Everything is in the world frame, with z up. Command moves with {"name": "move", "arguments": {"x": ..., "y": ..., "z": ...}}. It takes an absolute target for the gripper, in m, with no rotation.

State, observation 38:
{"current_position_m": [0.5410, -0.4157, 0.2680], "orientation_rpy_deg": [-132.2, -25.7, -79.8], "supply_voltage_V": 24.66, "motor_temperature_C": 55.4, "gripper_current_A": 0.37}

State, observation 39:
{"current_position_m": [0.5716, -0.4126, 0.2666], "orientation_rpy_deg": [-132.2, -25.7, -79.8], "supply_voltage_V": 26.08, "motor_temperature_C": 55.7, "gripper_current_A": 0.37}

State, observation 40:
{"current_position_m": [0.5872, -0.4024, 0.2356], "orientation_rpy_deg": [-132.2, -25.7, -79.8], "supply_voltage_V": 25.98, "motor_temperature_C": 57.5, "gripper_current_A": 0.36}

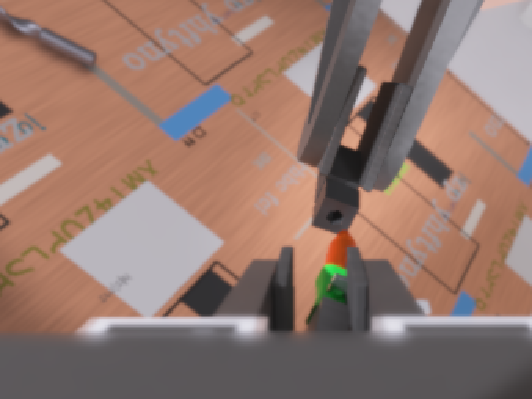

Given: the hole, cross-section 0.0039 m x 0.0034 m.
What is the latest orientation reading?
[-132.2, -25.7, -79.8]
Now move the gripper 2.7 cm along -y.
{"name": "move", "arguments": {"x": 0.5872, "y": -0.4294, "z": 0.2356}}
